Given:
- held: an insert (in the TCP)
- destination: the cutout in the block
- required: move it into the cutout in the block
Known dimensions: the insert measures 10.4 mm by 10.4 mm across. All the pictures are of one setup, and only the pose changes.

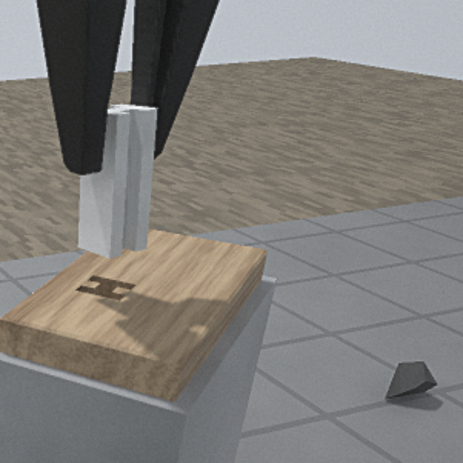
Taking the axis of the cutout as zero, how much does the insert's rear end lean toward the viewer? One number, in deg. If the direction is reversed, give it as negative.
-2
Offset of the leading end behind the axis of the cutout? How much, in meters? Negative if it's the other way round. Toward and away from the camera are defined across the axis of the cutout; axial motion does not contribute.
-0.0052
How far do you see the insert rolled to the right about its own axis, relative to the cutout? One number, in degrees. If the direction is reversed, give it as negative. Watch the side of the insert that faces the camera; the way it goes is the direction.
-27
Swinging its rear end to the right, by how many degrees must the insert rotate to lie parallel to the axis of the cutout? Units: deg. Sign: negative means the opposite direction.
4

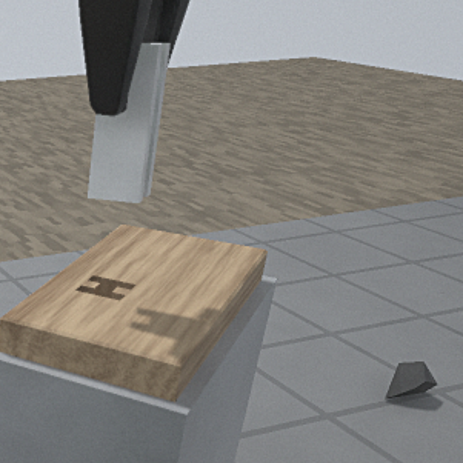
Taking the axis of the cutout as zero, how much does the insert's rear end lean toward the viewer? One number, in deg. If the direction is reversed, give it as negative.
-6
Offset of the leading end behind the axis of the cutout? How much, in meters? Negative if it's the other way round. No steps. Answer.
-0.0098
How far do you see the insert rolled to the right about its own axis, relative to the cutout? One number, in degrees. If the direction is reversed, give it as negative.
6
